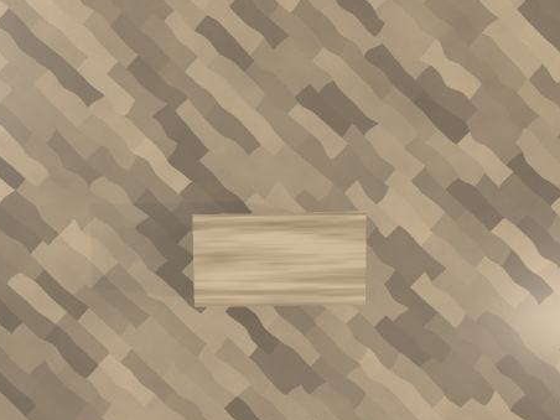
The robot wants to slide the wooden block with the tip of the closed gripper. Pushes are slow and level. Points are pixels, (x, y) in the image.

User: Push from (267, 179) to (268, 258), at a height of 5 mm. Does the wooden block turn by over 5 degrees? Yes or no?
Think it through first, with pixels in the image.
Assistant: In the image, it goes mostly down.
The center of mass is at (272, 260).
The push's line passes through the center of mass.
Pushing down, through the center of mass, slides it with almost no turn.
Answer: No
